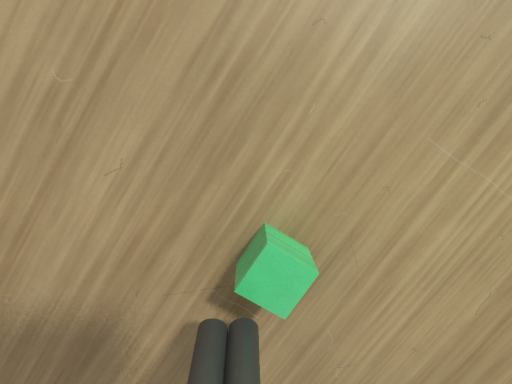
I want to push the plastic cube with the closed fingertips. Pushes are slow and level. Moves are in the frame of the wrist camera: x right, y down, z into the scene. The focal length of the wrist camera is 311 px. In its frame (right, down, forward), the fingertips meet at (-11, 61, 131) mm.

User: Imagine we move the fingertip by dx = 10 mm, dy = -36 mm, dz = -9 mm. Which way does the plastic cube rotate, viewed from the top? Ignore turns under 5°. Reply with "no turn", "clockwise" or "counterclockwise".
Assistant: clockwise
